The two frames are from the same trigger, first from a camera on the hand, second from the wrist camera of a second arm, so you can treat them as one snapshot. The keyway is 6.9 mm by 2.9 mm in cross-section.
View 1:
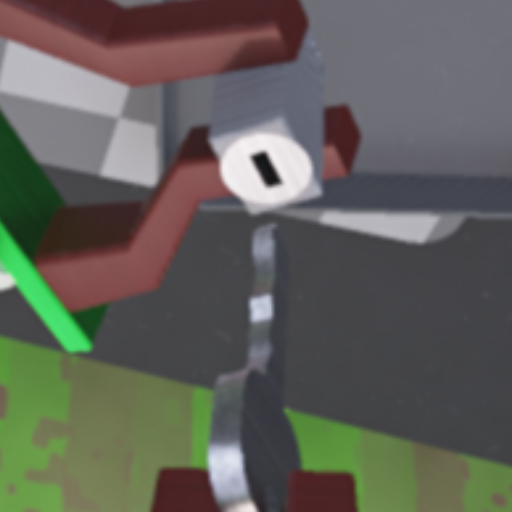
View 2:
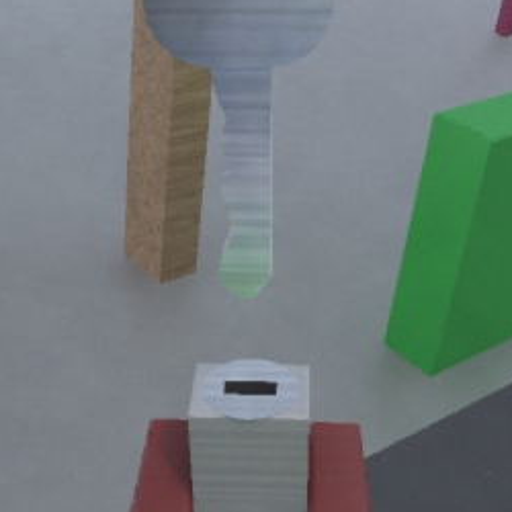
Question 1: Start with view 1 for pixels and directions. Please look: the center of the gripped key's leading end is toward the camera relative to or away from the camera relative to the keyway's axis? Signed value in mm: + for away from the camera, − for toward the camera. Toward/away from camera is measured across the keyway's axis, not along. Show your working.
View 1: tip at [272, 230], keyway at [266, 169]
View 2: tip at [245, 292], keyway at [250, 388]
Let g be the gap along the axis, d the offset away from view 1's camera, and s the offset to the right in view 1
s ≈ 1.2 mm
In view 1 it looks 8.1 mm out along the axis: 0.65 g + 0.76 d = 8.1
In view 2 it looks 11.7 mm out along the axis: 0.79 g - 0.29 d + 0.54 s = 11.7
Solving: g = 13.6 mm, d = -1.0 mm
Answer: -1.0
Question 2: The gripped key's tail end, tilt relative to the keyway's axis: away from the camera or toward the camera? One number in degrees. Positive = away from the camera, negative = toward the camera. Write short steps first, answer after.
Tip at [272, 230]
30 mm back along its center line: [262, 405]
If it were straight, that would be at [263, 405]
The difference has a component of 0.2 px away from the camera
At about 5.35 px/mm, that's 0.2 / 5.35 = 0.0 mm
Its tail end leans asin(0.0 / 30) = 0° that way
Answer: 0
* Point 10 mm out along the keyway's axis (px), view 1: [263, 217]
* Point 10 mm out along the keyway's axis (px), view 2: [249, 324]
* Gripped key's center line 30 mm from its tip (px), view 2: [240, 54]
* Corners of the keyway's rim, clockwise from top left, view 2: [224, 380], [277, 381], [276, 395], [223, 394]
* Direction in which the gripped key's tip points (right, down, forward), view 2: [0.03, 0.82, 0.57]
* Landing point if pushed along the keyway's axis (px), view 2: [247, 380]
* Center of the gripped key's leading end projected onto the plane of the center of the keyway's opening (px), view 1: [275, 163]
